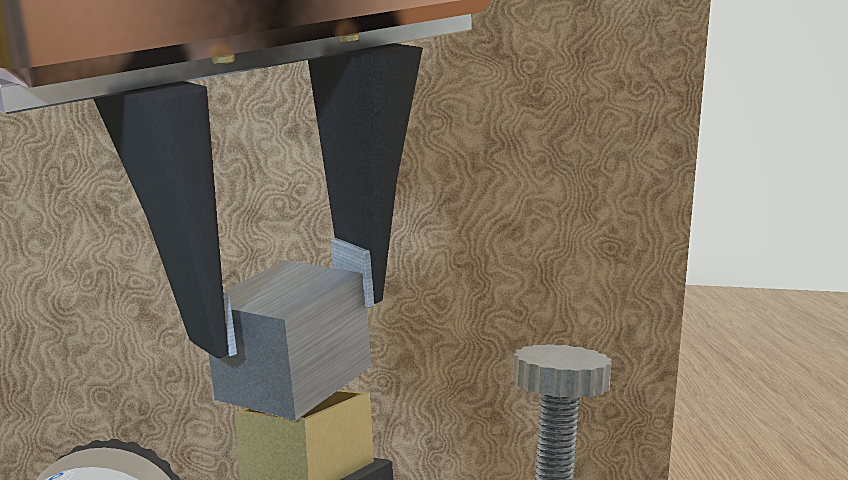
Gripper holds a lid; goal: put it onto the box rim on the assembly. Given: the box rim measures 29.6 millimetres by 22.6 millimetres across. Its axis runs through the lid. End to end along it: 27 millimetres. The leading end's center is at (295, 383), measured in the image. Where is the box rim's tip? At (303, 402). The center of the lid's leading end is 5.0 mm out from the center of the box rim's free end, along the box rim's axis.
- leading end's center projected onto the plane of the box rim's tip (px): (296, 401)

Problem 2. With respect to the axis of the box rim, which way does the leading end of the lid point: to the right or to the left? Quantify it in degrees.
2° right

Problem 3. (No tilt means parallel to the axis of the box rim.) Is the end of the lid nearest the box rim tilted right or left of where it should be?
right
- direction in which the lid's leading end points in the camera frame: [0.06, 0.94, 0.33]
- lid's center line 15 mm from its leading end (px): (289, 331)
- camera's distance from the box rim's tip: 29.0 cm
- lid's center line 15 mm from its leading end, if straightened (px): (291, 328)

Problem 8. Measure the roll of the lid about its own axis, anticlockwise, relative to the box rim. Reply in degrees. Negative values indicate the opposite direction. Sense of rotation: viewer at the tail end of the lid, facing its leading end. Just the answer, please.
-2

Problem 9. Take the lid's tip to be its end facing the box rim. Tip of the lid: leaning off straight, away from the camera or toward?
Away

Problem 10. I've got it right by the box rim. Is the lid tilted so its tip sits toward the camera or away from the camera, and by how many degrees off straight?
Tip away from the camera, 13°
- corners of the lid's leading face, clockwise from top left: (214, 400), (294, 350), (371, 366), (295, 421)
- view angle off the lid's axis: 64°
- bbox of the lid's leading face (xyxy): [214, 350, 371, 421]

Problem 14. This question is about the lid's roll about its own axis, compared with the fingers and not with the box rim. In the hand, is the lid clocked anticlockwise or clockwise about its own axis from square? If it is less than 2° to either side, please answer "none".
anticlockwise
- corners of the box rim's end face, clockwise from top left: (234, 412), (303, 386), (369, 392), (304, 420)

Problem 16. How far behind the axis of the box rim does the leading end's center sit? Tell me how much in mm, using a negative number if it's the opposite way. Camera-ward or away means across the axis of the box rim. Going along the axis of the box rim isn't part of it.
1.3
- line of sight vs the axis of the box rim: 76°
